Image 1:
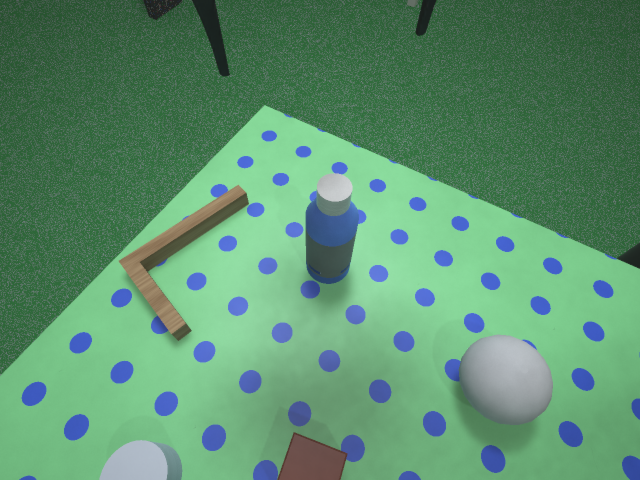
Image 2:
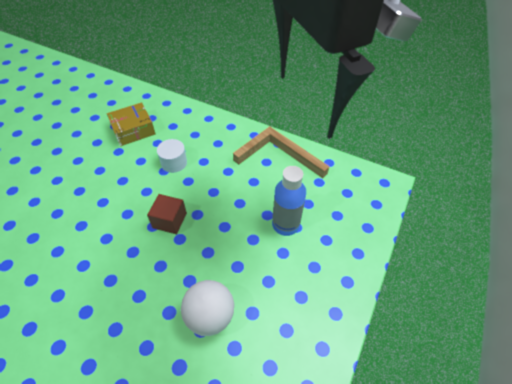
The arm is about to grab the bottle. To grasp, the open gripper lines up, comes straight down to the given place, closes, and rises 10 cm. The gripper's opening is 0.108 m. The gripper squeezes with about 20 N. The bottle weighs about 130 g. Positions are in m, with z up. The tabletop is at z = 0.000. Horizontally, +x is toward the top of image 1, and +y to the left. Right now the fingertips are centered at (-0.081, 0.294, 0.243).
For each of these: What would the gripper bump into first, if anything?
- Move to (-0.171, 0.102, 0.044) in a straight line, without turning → The ball
